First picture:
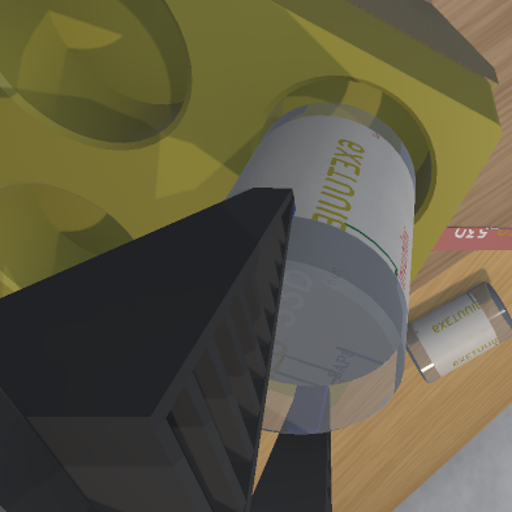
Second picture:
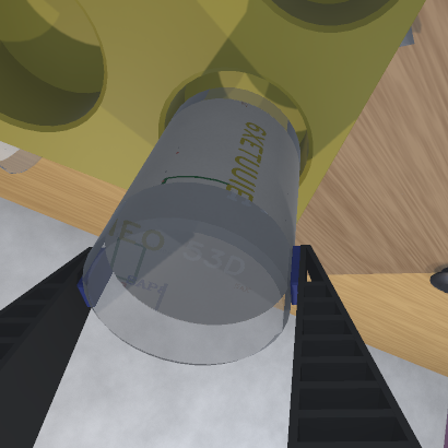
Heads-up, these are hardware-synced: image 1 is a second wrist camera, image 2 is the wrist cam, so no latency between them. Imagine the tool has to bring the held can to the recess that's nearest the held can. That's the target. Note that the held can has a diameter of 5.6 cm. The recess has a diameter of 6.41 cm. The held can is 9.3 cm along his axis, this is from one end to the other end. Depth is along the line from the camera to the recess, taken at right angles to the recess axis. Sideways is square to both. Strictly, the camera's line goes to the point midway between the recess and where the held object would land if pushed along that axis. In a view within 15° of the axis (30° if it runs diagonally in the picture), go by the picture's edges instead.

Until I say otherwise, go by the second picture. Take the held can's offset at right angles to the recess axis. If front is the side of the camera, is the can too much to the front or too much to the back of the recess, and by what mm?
Too much to the front, 1.8 mm.
